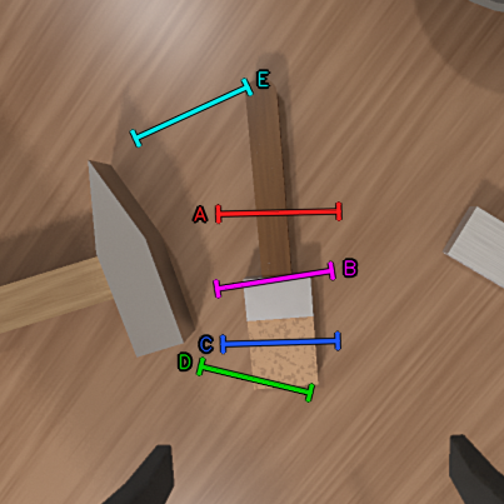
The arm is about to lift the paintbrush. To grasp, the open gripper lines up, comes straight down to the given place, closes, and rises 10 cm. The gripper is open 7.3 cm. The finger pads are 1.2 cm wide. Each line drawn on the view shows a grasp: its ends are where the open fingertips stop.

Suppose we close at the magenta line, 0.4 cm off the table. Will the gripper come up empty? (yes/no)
no
